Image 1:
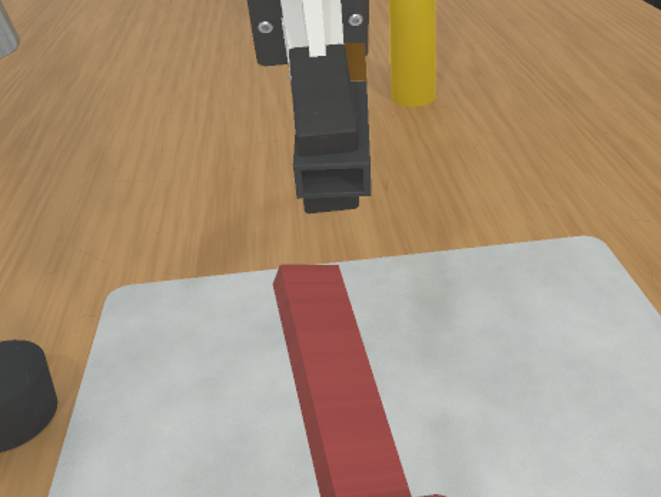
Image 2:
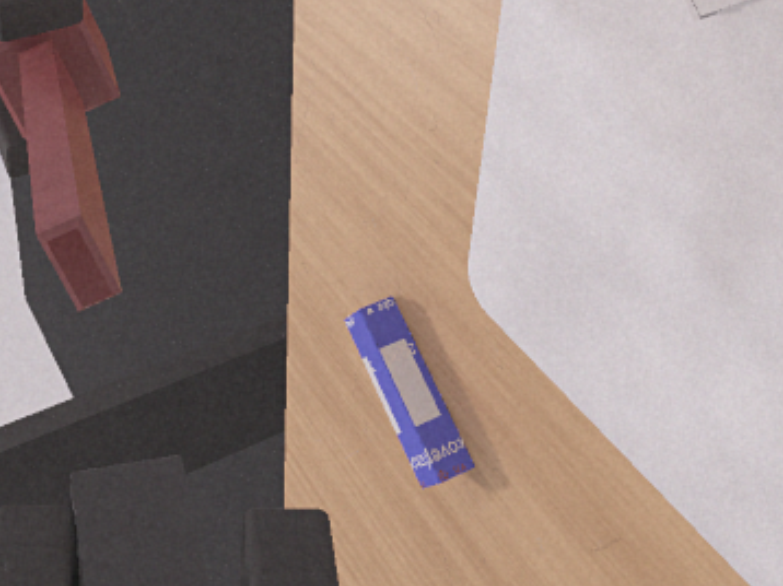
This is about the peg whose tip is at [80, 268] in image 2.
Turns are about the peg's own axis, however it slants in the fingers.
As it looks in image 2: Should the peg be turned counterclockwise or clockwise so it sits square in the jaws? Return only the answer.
Clockwise
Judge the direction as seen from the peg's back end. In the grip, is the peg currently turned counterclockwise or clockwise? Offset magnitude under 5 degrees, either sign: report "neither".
Clockwise
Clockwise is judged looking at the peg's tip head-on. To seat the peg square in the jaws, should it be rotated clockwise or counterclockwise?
Clockwise
